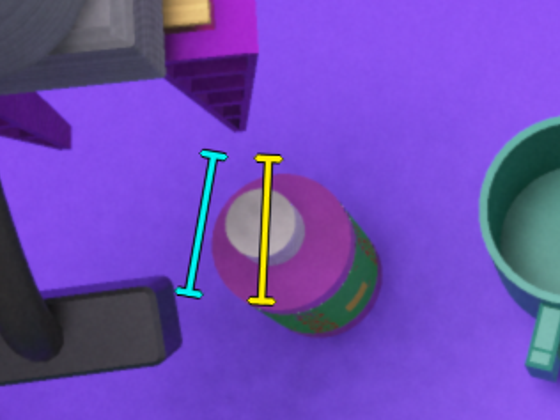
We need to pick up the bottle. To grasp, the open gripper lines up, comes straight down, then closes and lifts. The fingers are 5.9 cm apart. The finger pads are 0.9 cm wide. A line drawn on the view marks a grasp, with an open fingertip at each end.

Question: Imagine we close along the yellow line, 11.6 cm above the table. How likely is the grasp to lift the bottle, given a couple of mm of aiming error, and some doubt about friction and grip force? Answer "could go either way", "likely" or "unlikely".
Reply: likely
